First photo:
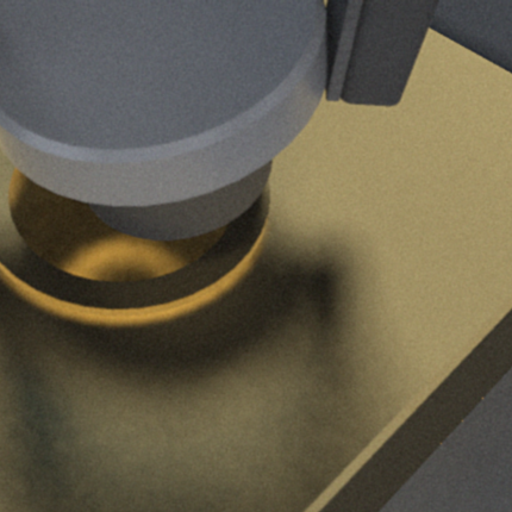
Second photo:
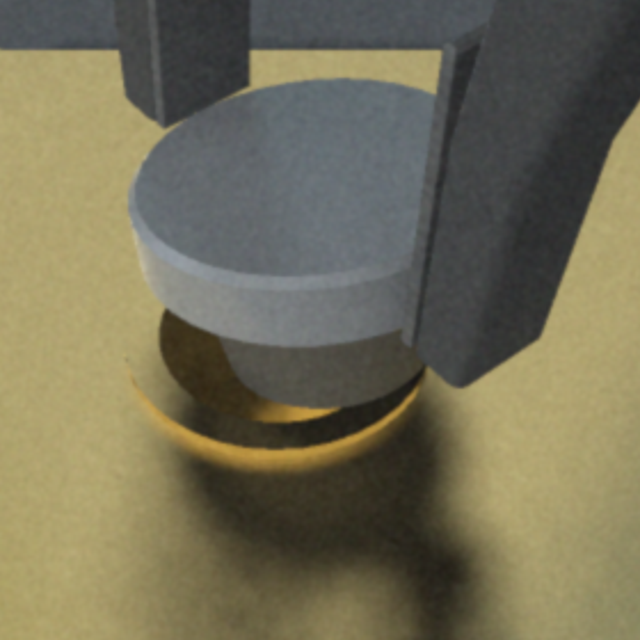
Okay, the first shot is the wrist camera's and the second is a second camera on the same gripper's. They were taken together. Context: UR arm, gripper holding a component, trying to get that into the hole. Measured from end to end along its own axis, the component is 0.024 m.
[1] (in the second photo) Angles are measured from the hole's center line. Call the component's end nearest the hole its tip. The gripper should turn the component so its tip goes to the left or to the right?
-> So the tip goes to the left.
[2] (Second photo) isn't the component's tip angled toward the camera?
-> yes
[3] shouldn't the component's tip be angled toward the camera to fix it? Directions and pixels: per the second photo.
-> no
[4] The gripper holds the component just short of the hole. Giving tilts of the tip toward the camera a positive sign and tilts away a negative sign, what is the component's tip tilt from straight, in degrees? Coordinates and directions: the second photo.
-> +7.3°
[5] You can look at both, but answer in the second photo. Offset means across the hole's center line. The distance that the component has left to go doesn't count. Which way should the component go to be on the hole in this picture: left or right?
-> left
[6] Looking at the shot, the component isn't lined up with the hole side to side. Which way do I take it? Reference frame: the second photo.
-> Left
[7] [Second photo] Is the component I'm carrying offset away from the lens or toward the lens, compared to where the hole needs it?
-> It's offset toward the lens.
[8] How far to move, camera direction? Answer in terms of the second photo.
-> 3.7 mm away from the camera.
